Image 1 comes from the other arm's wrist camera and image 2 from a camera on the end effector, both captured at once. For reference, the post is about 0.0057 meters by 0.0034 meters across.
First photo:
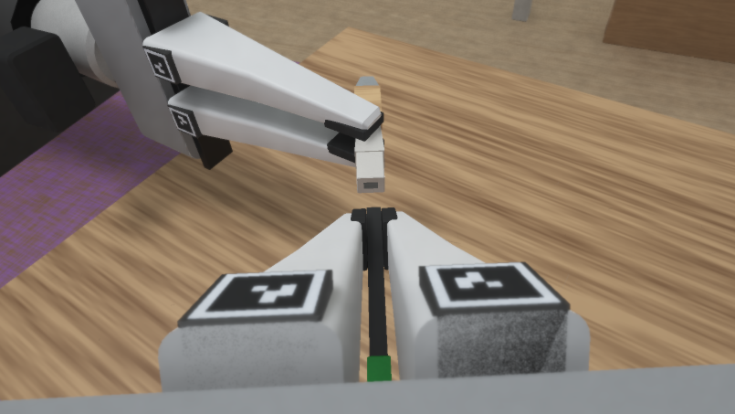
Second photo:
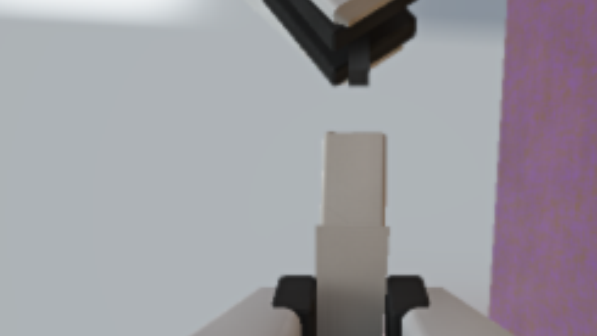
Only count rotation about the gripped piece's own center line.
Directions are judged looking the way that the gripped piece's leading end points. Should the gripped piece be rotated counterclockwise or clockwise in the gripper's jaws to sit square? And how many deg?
0 deg
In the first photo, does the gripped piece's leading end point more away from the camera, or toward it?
Toward
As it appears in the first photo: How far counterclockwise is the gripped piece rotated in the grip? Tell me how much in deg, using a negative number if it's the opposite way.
0
